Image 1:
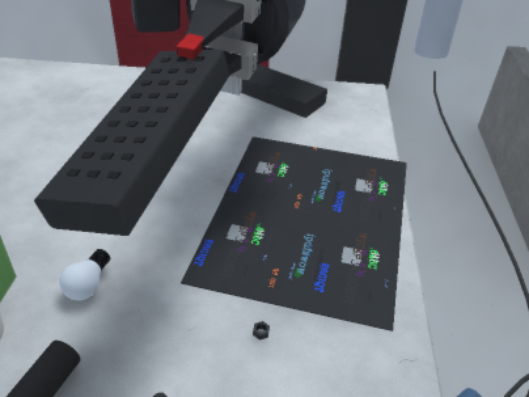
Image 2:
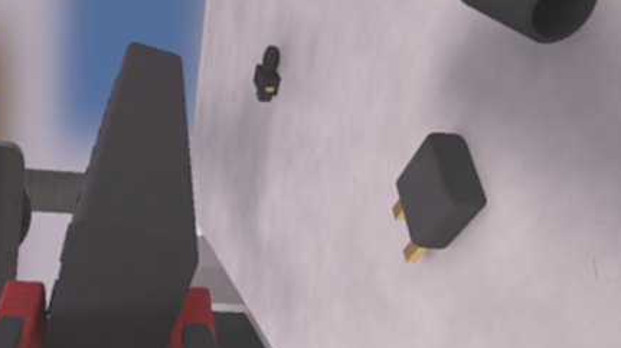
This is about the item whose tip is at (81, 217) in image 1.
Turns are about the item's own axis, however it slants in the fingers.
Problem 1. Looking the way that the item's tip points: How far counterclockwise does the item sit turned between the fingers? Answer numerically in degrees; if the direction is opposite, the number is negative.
-14

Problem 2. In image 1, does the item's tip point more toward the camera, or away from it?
toward
